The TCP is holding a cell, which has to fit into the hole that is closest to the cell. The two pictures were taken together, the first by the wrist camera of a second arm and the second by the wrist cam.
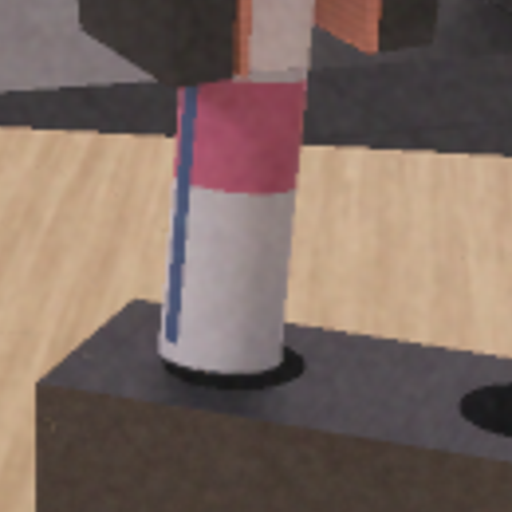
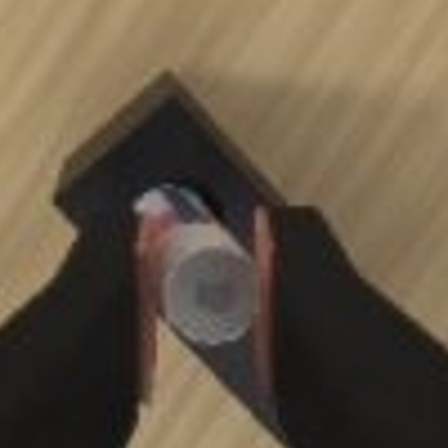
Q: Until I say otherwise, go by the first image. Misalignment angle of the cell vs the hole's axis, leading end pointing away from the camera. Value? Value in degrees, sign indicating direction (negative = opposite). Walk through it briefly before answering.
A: Leading end at [219, 358]
30 mm back along its center line: [241, 105]
If it were straight, that would be at [227, 110]
The difference has a component of 8.4 px further from the camera
At about 2.46 px/mm, that's 8.4 / 2.46 = 3.4 mm
Its back end leans asin(3.4 / 30) = 7° that way, so its leading end points nearer to the camera
Answer: -7

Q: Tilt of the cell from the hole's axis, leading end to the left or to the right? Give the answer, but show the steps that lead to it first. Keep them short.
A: Leading end at [219, 358]
30 mm back along its center line: [241, 105]
If it were straight, that would be at [227, 110]
The difference has a component of 14.1 px to the right
At about 8.86 px/mm, that's 14.1 / 8.86 = 1.6 mm
Its back end leans asin(1.6 / 30) = 3° that way, so its leading end points to the left
Answer: Left

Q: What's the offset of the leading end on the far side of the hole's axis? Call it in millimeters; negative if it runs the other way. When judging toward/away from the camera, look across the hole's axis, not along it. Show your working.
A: The first image: leading end at [219, 358], hole at [234, 362]
The second image: leading end at [167, 224], hole at [178, 222]
Let g be the gap along the axis, d the offset away from the first image's camera, and s the offset to the right in the first image
s ≈ -1.7 mm
In the first image it looks 0.5 mm out along the axis: 0.93 g + 0.38 d = 0.5
In the second image it looks 0.1 mm out along the axis: 0.27 g - 0.77 d + 0.58 s = 0.1
Solving: g = 1.0 mm, d = -1.1 mm
Answer: -1.1
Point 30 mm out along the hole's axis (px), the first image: [242, 117]
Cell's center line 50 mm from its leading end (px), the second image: [213, 294]
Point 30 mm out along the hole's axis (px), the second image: [184, 272]
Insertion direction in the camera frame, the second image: [-0.04, -0.18, 0.98]
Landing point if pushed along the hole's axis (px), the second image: [167, 222]
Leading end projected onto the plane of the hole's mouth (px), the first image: [219, 365]
